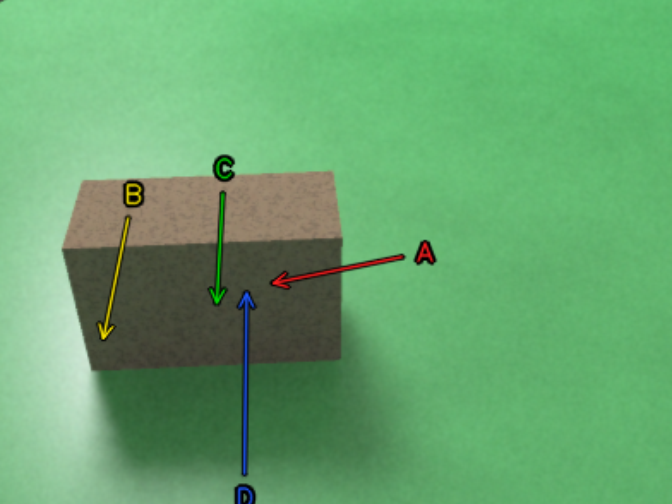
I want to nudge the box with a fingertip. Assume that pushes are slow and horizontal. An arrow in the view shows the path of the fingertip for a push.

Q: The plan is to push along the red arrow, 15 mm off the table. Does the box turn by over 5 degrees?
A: No
